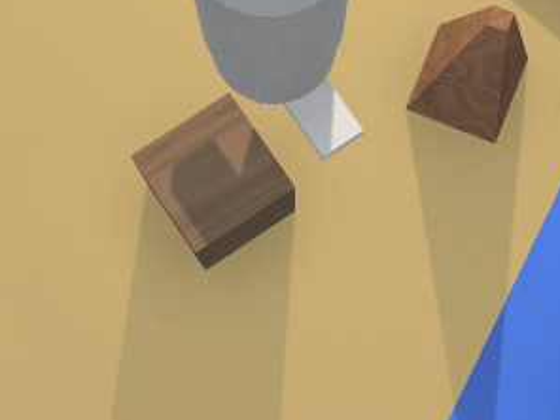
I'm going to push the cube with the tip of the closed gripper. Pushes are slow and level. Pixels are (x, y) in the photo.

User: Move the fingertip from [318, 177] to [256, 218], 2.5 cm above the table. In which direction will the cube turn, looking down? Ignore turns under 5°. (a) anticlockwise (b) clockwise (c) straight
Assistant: b
